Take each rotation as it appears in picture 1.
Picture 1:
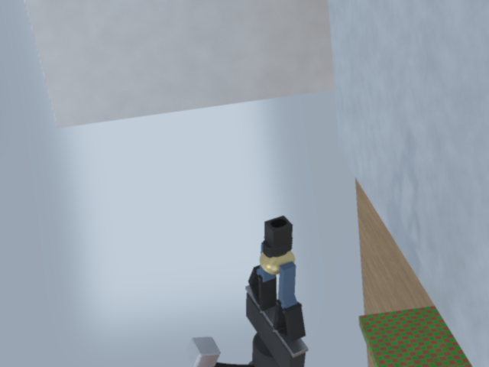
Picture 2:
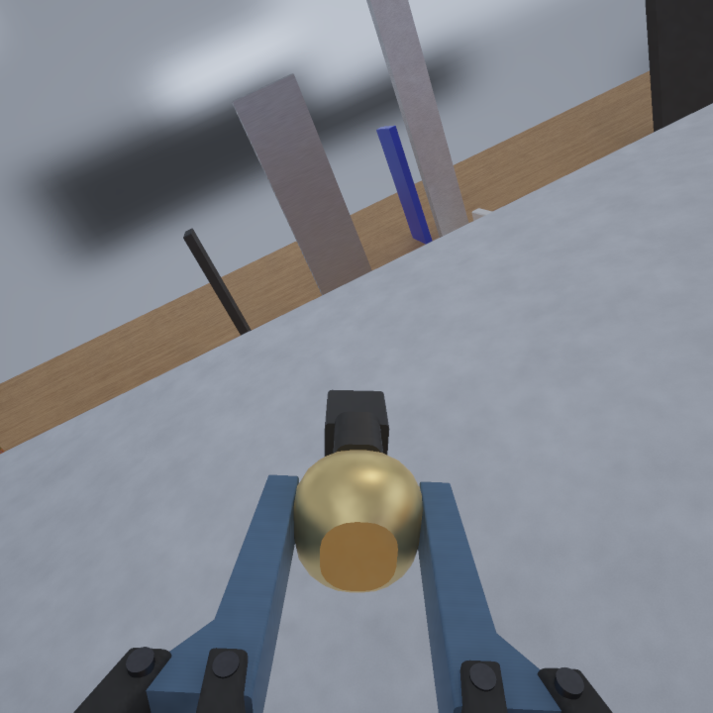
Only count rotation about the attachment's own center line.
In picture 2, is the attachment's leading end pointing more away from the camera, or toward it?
away
